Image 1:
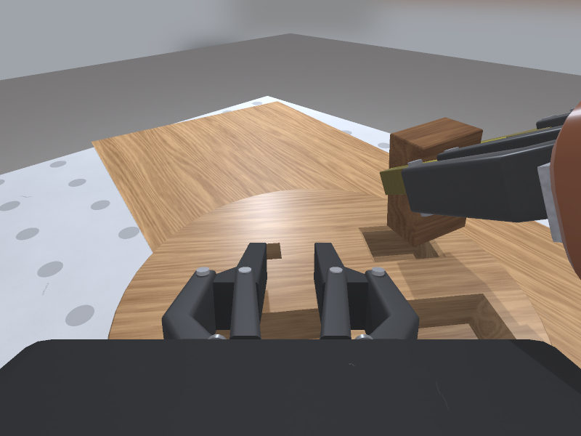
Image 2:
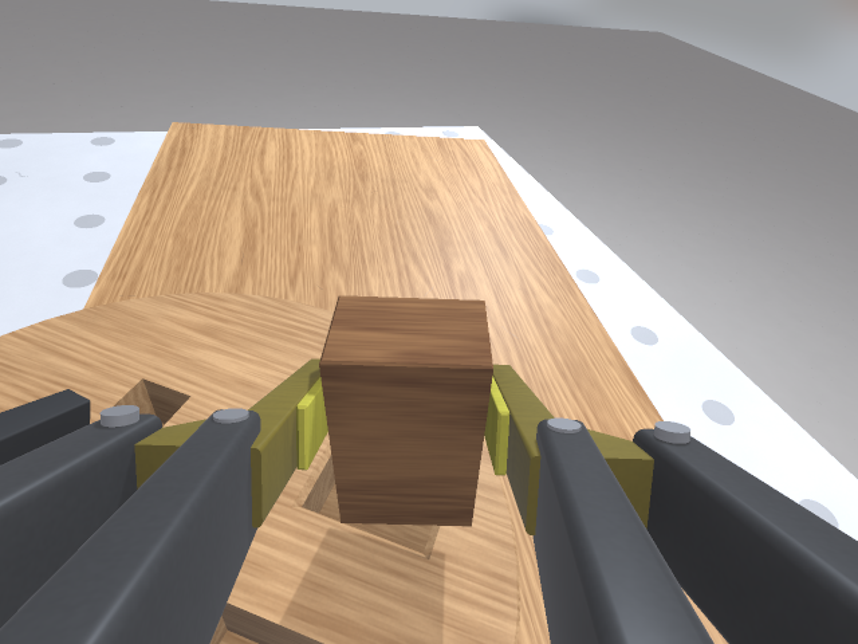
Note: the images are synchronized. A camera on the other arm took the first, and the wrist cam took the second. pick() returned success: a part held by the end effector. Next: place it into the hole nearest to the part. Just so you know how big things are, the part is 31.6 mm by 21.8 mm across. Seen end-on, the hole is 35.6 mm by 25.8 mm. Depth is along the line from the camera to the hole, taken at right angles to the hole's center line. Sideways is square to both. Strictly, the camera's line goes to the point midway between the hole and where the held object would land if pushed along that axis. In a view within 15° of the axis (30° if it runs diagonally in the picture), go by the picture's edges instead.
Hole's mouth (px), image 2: (379, 485)
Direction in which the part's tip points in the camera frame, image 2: [-0.03, 0.80, 0.60]

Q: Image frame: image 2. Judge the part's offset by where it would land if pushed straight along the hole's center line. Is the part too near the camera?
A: Yes

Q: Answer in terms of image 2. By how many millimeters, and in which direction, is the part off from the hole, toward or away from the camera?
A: 7.0 mm toward the camera
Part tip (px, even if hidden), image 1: (424, 226)

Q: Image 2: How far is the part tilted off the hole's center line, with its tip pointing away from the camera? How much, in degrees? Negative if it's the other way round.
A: -4
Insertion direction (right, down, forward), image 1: [0.00, 0.81, 0.59]
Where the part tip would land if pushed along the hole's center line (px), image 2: (403, 512)
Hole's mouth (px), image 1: (399, 241)

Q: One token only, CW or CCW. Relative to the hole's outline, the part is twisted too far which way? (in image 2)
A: CCW
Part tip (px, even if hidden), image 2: (408, 486)
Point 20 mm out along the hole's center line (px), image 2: (384, 445)
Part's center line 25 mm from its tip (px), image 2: (408, 421)
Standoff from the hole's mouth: 13.5 mm
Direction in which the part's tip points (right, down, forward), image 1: [0.13, 0.82, 0.56]
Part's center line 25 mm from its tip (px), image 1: (429, 185)
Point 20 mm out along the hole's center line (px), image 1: (406, 212)

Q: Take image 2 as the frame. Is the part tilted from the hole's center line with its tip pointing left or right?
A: Right

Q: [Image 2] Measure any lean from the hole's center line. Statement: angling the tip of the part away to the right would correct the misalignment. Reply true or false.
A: false
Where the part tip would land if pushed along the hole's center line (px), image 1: (419, 246)
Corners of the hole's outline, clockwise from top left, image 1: (362, 229), (420, 225), (440, 254), (375, 259)
